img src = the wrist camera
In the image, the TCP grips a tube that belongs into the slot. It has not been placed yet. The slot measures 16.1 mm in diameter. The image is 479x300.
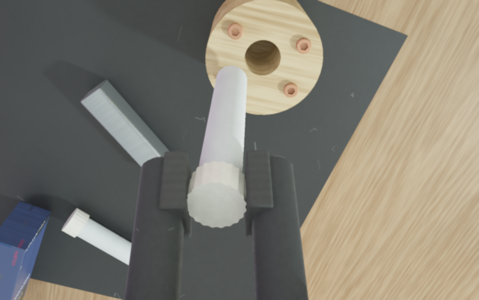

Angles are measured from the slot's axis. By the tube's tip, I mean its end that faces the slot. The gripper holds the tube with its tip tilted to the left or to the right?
The tip is tilted to the right.

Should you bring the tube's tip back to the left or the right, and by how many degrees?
The left, 2°

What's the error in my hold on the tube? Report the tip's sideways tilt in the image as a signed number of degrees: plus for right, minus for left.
2°

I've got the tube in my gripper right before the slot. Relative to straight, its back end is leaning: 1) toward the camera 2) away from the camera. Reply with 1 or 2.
2

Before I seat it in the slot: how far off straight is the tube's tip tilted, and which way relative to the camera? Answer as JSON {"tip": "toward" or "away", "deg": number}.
{"tip": "toward", "deg": 5}

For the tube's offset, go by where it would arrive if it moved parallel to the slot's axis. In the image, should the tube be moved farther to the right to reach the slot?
Yes

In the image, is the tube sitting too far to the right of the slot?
No

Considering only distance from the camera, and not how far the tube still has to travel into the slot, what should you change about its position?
Move it closer to the camera
